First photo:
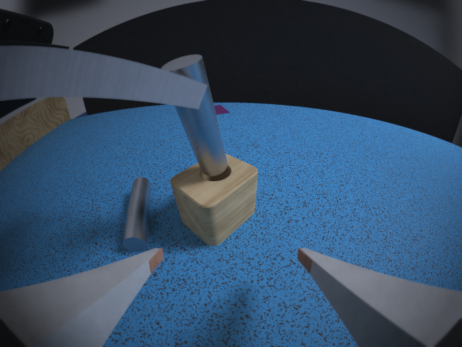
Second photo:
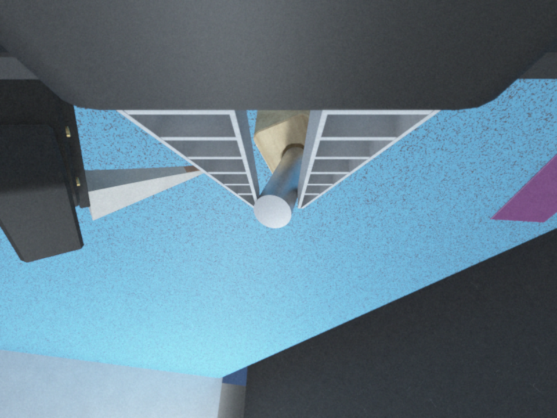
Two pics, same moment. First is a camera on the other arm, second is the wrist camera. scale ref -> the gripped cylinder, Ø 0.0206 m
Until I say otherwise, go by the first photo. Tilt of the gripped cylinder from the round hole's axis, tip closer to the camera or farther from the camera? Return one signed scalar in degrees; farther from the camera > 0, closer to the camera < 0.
16
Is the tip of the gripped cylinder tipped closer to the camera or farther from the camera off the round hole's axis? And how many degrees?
farther, 16°
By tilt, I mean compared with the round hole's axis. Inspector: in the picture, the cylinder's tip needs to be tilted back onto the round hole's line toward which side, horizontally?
Left
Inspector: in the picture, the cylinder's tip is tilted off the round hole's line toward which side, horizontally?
Right
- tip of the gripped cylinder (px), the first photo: (213, 164)
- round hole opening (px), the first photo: (215, 171)
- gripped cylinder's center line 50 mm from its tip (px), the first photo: (195, 108)
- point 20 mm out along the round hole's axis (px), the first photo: (213, 147)
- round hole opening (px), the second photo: (295, 156)
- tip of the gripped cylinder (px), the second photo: (296, 159)
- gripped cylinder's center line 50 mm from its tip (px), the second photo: (283, 188)
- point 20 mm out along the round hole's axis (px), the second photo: (296, 171)
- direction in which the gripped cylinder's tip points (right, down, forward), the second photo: [0.22, -0.52, 0.83]
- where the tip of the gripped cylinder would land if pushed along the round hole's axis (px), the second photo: (295, 155)
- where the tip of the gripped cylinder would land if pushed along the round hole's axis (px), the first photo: (214, 171)
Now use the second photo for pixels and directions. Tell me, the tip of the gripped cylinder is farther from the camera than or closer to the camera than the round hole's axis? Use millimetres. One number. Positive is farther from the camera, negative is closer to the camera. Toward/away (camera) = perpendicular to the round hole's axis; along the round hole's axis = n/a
-1
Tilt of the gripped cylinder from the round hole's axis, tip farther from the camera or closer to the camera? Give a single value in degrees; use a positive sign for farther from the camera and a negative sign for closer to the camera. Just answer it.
15
